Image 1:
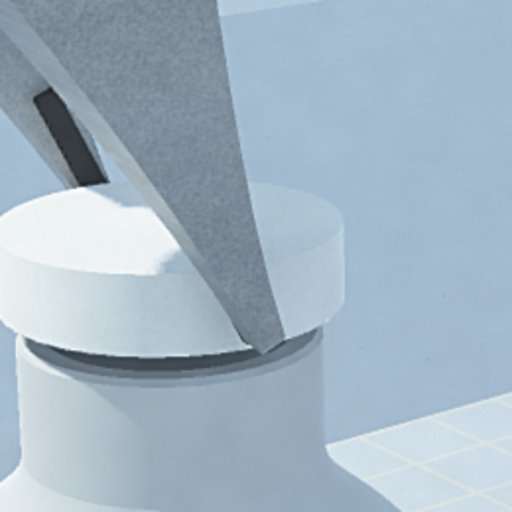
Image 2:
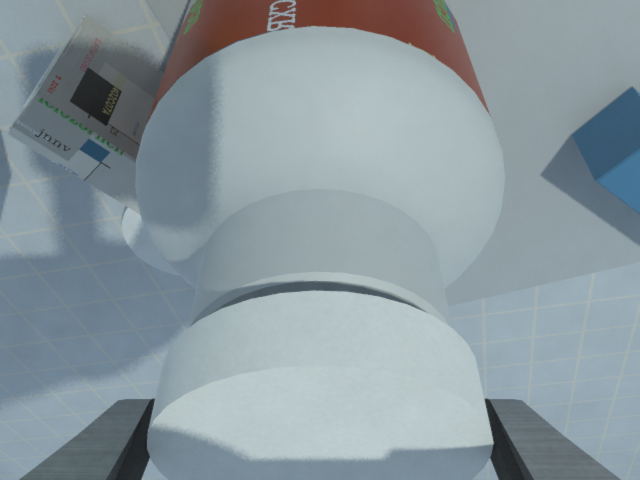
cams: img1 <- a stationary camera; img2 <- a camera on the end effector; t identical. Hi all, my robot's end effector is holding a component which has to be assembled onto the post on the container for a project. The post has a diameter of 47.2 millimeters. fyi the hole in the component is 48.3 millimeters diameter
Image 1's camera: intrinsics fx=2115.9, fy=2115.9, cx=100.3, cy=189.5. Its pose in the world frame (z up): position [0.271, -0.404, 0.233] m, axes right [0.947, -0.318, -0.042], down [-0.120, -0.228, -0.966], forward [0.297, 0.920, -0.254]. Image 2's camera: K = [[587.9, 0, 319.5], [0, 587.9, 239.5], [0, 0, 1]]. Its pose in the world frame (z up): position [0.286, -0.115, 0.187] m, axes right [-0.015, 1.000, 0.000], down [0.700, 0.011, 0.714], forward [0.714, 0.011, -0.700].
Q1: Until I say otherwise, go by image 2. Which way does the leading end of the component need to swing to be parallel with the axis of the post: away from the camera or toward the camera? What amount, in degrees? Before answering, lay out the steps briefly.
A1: Leading end at (320,388)
10 mm back along its center line: (320,444)
If it were straight, that would be at (320,444)
The difference has a component of 0.0 px away from the camera
At about 2.84 px/mm, that's 0.0 / 2.84 = 0.0 mm
Its tail end leans asin(0.0 / 10) = 0° that way
So: 0°
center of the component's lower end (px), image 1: (169,300)
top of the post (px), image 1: (168,328)
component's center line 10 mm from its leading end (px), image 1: (167,237)
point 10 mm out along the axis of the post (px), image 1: (166,266)
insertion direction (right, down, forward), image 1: [0.04, 0.97, 0.25]
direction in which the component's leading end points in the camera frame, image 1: [0.04, 0.97, 0.25]
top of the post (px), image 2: (320,364)
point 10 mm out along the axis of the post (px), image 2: (320,416)
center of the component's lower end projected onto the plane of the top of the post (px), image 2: (320,365)
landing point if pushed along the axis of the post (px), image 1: (170,328)

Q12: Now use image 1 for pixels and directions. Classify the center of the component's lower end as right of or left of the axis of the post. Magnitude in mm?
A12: right, 0.3 mm

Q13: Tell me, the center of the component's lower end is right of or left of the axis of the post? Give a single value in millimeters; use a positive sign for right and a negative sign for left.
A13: +0.3
